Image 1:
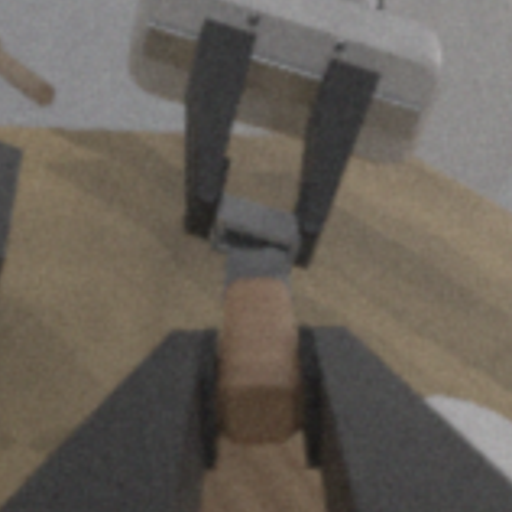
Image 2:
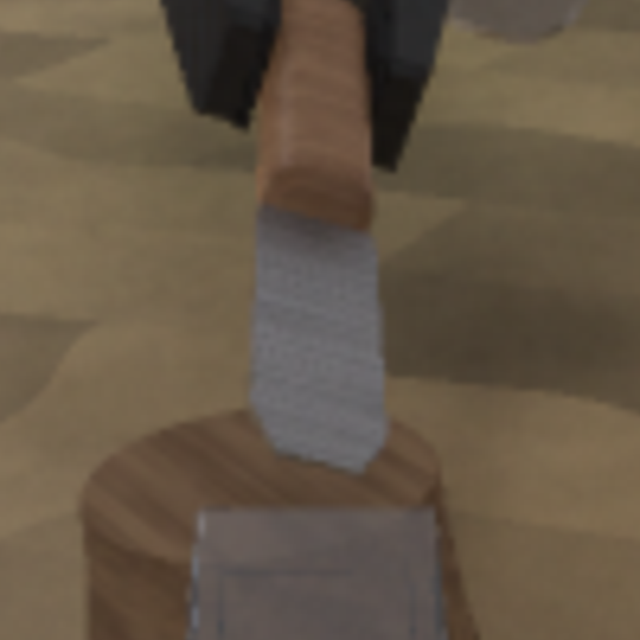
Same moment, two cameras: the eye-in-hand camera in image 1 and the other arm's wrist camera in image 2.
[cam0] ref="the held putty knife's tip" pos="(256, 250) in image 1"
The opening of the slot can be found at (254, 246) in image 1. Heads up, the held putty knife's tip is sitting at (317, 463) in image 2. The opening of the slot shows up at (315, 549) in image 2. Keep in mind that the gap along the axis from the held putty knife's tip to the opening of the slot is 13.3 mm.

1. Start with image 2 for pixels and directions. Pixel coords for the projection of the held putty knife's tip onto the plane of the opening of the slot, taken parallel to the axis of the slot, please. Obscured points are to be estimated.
(318, 533)
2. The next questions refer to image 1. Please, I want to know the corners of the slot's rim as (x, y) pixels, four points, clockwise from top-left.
(225, 228), (288, 247), (283, 263), (221, 244)
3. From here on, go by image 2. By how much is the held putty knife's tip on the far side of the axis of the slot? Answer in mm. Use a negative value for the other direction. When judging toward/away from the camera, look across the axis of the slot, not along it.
-1.9
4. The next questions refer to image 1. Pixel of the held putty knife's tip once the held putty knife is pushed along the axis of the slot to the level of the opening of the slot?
(256, 239)
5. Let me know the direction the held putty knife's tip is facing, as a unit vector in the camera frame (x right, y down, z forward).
[0.00, -0.32, 0.95]
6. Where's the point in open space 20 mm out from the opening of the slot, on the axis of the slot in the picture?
(254, 263)
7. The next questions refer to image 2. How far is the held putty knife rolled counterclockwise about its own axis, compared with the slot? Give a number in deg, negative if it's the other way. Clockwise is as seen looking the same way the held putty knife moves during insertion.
18
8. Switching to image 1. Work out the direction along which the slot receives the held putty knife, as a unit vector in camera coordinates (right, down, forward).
[0.00, -0.34, 0.94]
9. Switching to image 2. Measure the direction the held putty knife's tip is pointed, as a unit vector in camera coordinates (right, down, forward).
[0.01, 0.64, -0.77]
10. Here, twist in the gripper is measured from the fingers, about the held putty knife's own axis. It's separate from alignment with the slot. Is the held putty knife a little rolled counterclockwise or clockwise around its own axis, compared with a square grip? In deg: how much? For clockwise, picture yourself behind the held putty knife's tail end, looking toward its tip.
0°
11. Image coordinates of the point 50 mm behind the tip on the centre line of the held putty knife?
(315, 246)
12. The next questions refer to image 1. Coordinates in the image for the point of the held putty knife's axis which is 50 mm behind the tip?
(257, 298)
